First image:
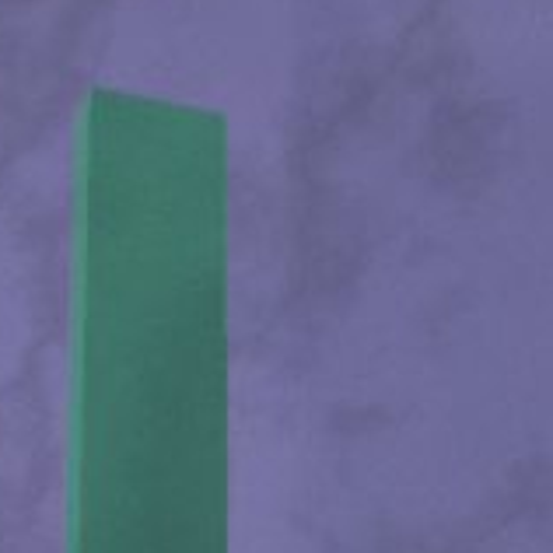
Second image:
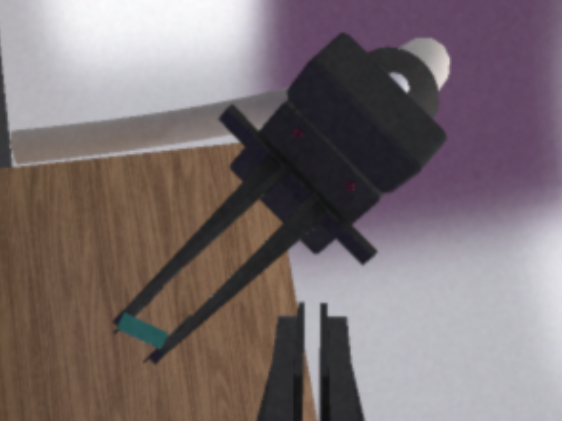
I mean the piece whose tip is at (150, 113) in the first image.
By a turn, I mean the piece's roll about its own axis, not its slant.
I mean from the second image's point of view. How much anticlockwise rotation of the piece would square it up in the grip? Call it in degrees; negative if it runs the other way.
-20

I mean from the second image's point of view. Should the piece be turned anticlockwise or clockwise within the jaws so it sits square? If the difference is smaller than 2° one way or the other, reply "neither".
Clockwise

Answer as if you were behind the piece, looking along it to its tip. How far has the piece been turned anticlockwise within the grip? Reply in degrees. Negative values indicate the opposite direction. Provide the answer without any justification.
-20
